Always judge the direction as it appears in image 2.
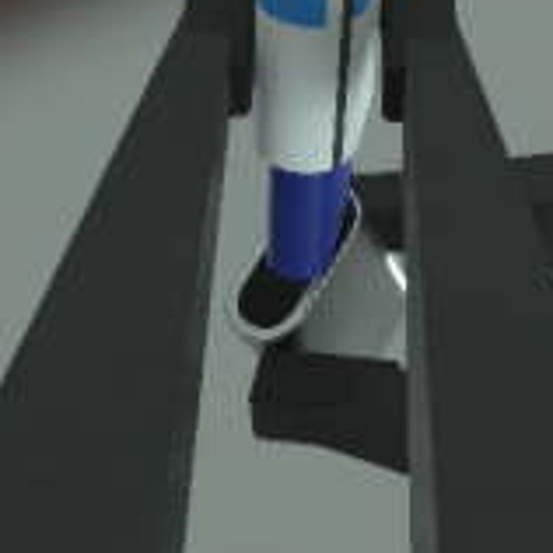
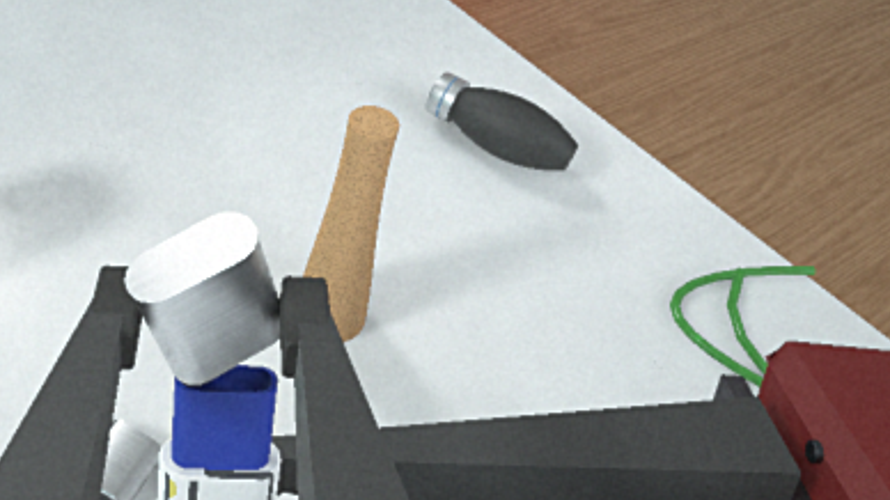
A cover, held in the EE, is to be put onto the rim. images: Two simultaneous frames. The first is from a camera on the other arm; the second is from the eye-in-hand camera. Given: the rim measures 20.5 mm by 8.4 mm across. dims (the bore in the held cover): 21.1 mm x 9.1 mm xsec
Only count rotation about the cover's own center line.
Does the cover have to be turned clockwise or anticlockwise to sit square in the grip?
clockwise

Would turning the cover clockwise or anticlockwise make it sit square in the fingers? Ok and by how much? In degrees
clockwise, 27 degrees
